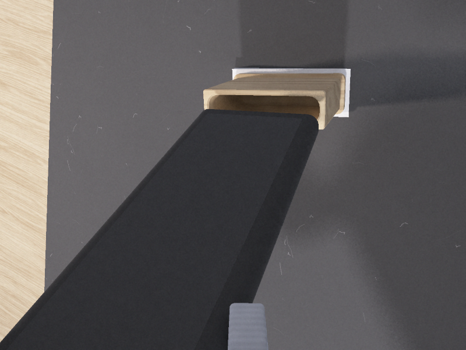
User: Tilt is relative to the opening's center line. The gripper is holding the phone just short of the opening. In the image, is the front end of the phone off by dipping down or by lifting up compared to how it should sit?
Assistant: up
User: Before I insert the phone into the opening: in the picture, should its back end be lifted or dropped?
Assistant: Lifted
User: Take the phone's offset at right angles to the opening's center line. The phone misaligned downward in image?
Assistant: Yes
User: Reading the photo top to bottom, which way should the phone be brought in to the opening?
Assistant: Toward the top
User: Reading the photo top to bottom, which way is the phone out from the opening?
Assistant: Toward the bottom
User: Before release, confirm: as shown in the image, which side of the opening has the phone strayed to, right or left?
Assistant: Right
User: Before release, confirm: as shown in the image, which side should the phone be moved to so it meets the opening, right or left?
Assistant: Left
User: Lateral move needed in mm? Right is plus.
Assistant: -3.1 mm
